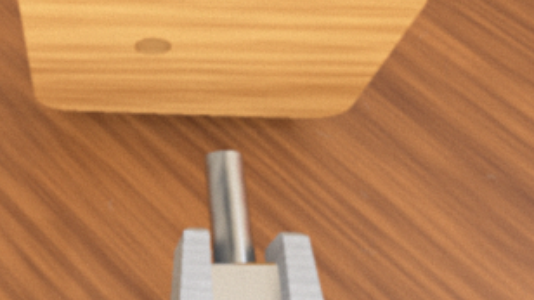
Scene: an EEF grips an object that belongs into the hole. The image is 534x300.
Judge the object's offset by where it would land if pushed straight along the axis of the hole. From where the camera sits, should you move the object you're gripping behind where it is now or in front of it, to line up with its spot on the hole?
In front

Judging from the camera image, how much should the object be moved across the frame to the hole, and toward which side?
16 mm toward the left

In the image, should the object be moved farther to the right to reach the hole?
No

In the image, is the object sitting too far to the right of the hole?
Yes

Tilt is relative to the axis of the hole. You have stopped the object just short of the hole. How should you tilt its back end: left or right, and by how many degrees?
Left, 3°

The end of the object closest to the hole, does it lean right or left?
It leans left.

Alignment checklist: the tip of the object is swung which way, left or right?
left
